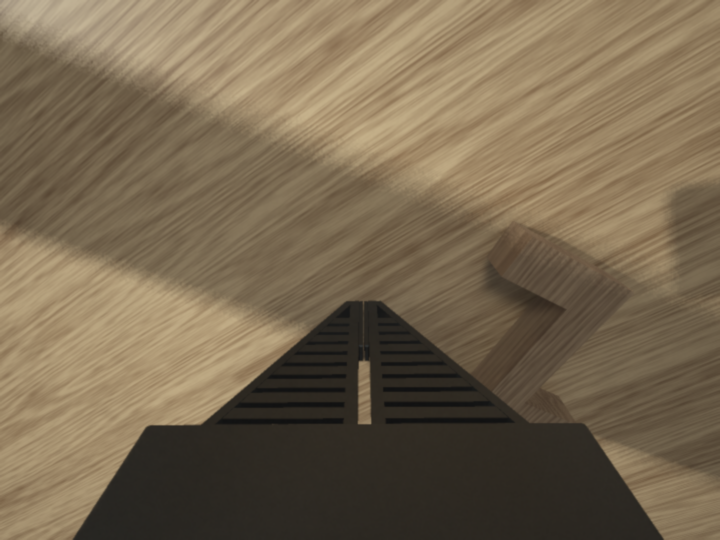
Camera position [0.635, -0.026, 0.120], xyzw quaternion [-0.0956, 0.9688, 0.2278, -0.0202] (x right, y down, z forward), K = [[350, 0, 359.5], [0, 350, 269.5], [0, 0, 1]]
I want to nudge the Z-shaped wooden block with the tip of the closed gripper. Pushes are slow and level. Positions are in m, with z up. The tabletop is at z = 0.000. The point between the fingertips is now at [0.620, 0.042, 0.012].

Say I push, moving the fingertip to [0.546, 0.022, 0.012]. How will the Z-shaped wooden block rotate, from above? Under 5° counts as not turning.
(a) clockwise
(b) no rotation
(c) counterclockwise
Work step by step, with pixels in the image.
The push goes from [363, 307] to [578, 295].
In the image, it goes mostly right.
The center of mass is at [534, 346]. Projected to the push's height, it's at [538, 351].
The push's line passes above the center of mass.
Pushing right, above the center of mass, turns it clockwise.
Answer: a
